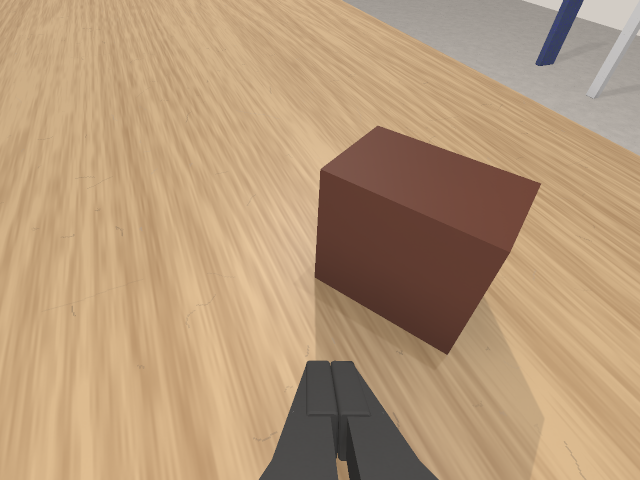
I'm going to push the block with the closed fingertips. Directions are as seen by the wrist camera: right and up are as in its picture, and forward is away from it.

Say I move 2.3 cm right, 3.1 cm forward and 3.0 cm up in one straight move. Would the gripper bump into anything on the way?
Yes
